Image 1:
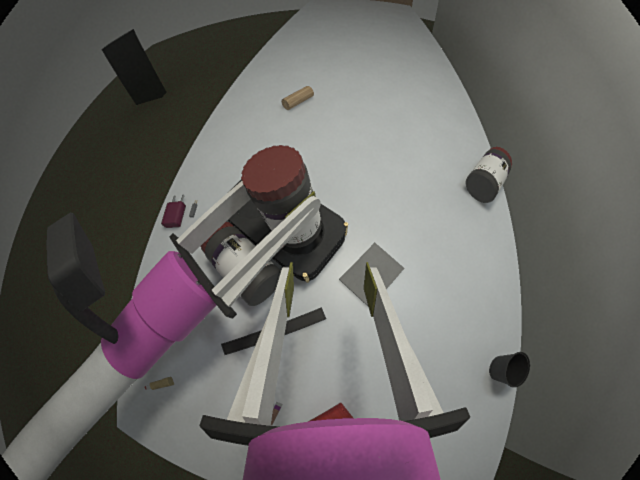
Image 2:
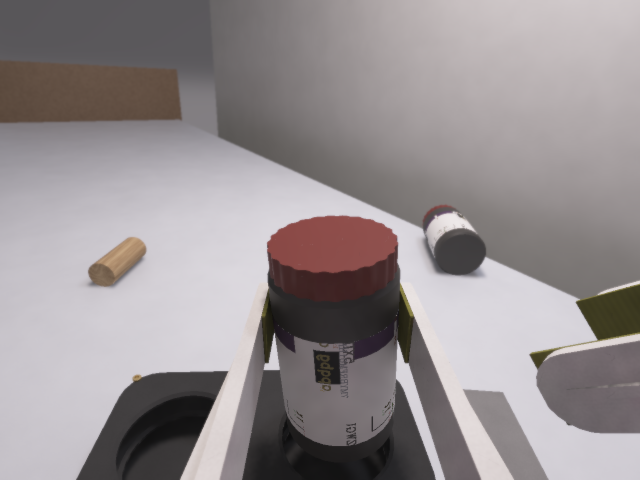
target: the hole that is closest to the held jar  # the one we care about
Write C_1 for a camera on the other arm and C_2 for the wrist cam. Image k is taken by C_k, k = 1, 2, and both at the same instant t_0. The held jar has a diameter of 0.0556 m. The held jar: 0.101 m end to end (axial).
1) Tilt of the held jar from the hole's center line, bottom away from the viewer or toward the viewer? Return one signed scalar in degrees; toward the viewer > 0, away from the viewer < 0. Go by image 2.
-2
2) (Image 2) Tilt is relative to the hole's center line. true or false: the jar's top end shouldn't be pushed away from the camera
false
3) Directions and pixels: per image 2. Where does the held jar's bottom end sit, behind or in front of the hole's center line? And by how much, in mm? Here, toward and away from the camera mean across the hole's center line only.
Behind, 0.8 mm
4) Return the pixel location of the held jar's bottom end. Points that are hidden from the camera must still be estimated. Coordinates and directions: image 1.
(298, 226)
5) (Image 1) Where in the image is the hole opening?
(298, 231)
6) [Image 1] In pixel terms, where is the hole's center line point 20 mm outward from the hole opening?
(296, 224)
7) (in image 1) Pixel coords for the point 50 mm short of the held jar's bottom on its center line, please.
(286, 201)
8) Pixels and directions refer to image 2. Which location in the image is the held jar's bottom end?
(340, 413)
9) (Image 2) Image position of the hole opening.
(336, 432)
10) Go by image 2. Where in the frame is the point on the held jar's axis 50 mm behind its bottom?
(336, 338)
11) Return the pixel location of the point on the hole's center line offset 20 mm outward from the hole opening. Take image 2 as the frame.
(338, 405)
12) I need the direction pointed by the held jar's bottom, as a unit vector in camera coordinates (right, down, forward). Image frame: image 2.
[0.06, 0.90, 0.43]
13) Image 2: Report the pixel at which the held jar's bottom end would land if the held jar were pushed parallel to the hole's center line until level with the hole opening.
(338, 431)
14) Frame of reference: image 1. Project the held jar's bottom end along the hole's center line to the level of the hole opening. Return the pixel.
(299, 231)
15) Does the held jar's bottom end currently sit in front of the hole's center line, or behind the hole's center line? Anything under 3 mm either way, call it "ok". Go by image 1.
ok
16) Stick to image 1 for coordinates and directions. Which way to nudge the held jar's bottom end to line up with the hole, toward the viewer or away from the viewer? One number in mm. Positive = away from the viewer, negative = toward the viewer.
0.6
